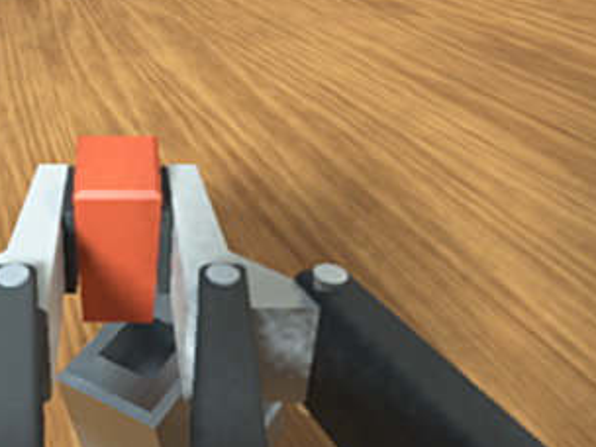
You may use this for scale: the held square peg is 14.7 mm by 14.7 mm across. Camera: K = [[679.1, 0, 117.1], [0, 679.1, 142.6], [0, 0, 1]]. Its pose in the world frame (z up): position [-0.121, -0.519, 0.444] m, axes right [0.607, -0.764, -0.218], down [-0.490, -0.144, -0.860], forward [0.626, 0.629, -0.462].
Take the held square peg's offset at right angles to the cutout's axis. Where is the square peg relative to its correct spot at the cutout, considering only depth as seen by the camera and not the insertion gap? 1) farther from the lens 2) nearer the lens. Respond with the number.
1
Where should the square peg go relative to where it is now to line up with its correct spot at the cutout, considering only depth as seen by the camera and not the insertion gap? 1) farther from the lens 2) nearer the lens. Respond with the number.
2
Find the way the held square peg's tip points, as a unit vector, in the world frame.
[0.11, 0.35, -0.93]
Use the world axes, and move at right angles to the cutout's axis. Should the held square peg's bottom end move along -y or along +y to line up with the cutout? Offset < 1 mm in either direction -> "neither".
-y
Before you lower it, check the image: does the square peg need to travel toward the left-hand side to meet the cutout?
No
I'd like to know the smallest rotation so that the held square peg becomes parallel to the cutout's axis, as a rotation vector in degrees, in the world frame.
[-21, 6, 0]
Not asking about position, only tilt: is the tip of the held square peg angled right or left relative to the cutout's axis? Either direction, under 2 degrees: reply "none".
left
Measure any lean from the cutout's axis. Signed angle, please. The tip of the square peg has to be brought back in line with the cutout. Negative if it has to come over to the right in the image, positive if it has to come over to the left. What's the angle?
-9°
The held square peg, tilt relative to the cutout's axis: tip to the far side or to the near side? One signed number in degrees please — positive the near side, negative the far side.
-20
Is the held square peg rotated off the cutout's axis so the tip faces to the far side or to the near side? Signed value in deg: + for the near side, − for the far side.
-20
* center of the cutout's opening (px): [143, 342]
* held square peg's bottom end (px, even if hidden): [117, 294]
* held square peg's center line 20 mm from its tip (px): [117, 240]
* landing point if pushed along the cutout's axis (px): [130, 340]
